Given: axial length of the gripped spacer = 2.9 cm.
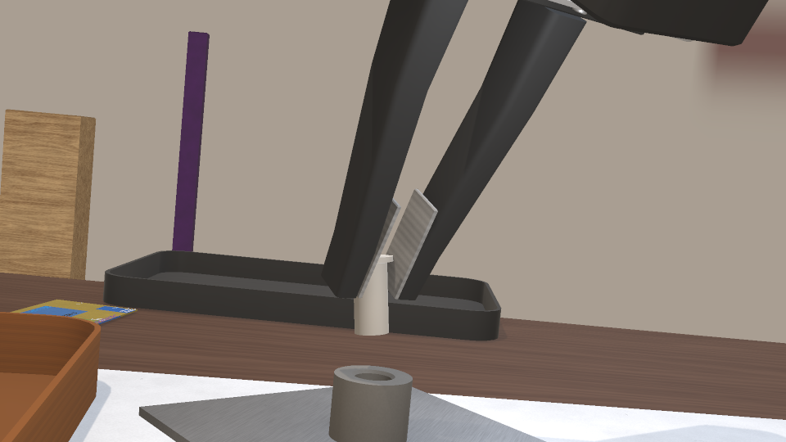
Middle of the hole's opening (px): (373,375)
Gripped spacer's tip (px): (371,332)
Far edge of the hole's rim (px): (373,370)
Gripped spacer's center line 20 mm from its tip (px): (370,279)
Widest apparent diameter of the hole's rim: 38 px
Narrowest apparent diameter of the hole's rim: 9 px
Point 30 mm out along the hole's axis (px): (380,297)
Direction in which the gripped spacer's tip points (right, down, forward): [0.02, 1.00, 0.04]
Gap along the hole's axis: 16.4 mm
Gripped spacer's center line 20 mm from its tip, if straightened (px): (376,280)
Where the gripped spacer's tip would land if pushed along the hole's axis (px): (367,375)
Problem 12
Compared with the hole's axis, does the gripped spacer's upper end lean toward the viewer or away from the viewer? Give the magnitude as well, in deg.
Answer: Away, 2°
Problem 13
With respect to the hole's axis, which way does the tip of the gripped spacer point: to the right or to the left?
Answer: Right
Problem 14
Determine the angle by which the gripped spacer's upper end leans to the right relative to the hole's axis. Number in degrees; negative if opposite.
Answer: -7
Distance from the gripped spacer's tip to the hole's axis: 2.6 mm
